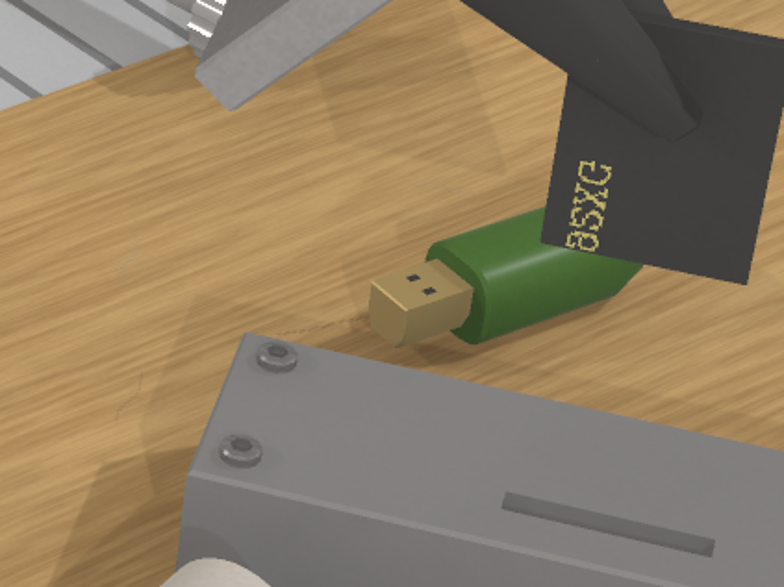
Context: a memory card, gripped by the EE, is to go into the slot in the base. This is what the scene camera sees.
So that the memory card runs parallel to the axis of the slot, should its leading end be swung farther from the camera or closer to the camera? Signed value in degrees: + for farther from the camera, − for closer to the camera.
0
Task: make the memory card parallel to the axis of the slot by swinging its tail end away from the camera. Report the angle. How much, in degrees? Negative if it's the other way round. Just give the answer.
0
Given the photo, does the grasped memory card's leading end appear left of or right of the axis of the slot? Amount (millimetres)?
left, 2 mm
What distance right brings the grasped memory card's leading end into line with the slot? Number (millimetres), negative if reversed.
2
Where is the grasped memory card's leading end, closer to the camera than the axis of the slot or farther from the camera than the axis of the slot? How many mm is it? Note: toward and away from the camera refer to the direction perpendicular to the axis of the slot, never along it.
farther, 2 mm
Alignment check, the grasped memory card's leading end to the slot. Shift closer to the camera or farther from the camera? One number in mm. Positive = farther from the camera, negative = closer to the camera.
-2
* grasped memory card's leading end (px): [643, 260]
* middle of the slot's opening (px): [607, 524]
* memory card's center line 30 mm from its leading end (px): [684, 39]
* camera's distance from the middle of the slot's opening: 43.1 cm
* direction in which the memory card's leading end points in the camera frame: [-0.04, 0.87, 0.50]
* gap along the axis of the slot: 38 mm
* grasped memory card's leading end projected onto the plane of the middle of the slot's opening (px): [595, 512]
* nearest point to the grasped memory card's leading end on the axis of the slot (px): [657, 271]
